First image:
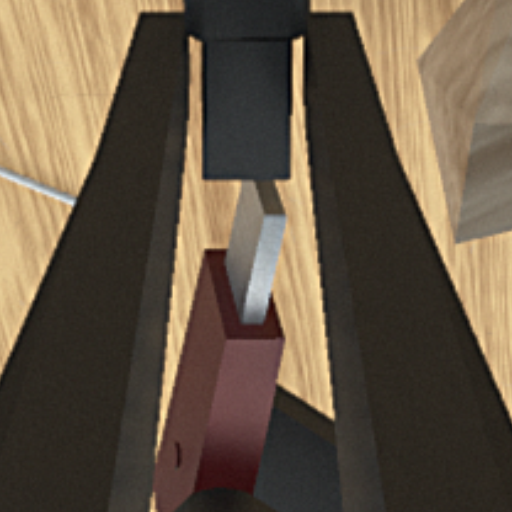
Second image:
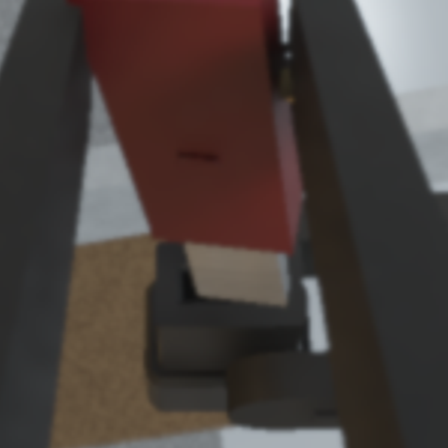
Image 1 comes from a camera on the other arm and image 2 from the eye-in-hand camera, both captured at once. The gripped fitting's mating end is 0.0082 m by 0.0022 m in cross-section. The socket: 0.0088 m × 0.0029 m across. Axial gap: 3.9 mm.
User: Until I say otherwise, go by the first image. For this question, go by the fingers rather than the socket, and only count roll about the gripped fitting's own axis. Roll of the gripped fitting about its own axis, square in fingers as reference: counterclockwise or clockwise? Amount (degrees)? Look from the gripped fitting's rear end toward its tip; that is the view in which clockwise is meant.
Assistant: Clockwise, 12°
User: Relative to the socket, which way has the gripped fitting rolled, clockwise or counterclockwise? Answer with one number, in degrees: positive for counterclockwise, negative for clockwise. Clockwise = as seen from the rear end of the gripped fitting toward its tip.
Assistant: -11
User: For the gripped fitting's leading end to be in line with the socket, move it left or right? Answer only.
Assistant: Left
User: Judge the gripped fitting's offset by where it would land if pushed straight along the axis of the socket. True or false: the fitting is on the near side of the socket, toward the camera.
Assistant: True
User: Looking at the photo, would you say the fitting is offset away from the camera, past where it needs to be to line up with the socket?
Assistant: No
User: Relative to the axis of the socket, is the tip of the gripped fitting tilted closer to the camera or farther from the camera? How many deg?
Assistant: Closer, 7°
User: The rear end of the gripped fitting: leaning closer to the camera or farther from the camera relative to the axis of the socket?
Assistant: Farther
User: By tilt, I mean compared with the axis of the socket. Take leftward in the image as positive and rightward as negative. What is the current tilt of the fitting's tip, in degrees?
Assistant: -10°
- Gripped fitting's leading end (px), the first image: (266,187)
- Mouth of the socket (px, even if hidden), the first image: (245,142)
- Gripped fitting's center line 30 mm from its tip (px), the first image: (214,426)
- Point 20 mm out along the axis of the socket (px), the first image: (245,329)
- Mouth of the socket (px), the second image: (229,282)
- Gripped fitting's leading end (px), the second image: (244,289)
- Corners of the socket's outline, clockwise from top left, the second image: (182,268), (275,267), (277,298), (182,298)
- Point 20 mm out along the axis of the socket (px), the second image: (232,200)
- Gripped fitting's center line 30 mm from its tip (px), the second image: (199,95)
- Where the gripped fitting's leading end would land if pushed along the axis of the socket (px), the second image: (243,304)
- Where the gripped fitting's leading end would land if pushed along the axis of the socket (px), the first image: (266,149)
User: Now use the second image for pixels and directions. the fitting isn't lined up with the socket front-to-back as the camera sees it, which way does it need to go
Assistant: back, away from the camera
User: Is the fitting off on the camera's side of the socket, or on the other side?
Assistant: the camera's side
